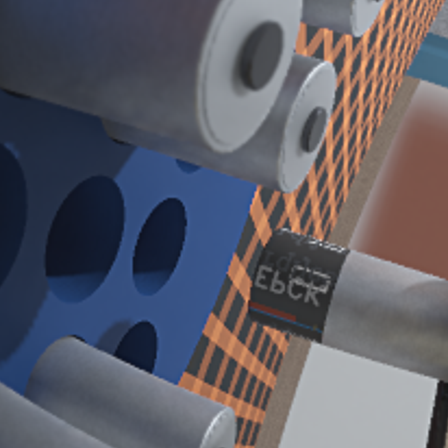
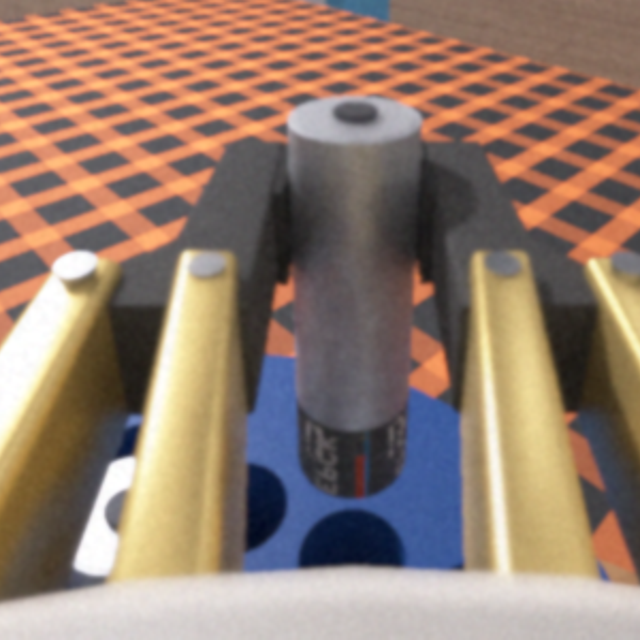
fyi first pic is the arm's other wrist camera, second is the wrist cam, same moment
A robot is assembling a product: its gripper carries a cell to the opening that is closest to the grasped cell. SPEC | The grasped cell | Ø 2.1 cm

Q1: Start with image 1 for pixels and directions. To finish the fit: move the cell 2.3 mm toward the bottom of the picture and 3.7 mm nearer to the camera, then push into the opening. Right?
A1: No. Tilt the cell's tail end 2° nearer to the camera, pivoting on its tip. Then make that move, and slide it straight in.
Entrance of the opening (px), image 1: [160, 247]
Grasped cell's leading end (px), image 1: [265, 274]
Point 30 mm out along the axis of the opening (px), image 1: [280, 290]
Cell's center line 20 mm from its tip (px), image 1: [352, 302]
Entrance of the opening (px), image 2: [352, 558]
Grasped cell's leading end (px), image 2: [352, 453]
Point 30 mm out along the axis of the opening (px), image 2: [352, 452]
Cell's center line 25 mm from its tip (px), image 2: [353, 349]
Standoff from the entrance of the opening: 24.8 mm
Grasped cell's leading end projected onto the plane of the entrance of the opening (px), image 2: [352, 538]
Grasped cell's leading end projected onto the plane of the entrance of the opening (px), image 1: [171, 239]
